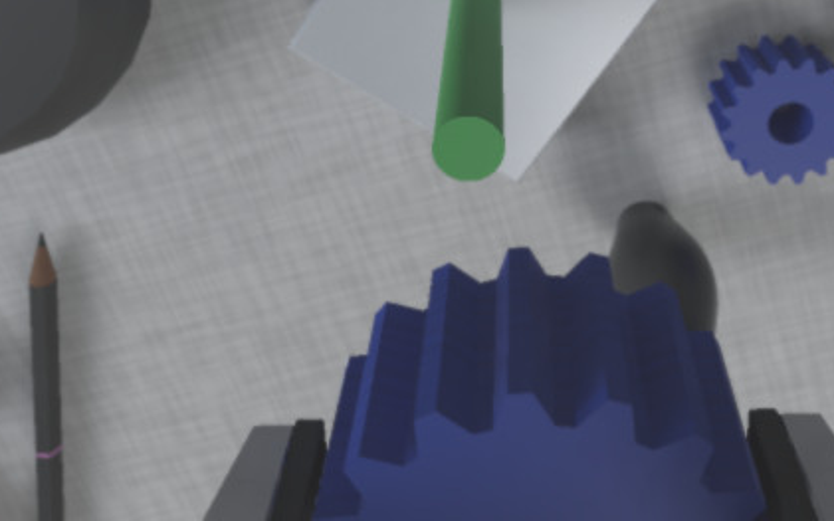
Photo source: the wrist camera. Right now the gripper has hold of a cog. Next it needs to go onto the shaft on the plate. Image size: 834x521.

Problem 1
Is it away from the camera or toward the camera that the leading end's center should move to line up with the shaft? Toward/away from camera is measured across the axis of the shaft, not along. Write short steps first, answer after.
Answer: Leading end at (536, 410), shaft at (468, 149)
Gap along the axis ≈ 54.5 mm
Pushed straight on, it lands at (519, 108)
Its miss has a component of 40.9 px toward the camera
Scale that way ≈ 6.05 px/mm
Offset = 40.9 / 6.05 = 6.8 mm
Answer: away
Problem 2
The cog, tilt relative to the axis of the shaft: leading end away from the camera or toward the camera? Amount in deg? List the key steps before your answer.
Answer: If it were straight, the cog would be seen about 45° from end-on
It's seen about 47° from end-on
Its rear end leans 47 - 45 = 2° away from the camera, so its leading end points toward the camera
Answer: toward, 2 degrees
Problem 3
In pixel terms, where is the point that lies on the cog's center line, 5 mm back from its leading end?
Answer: (538, 461)
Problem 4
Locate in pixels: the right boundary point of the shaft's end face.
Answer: (504, 149)
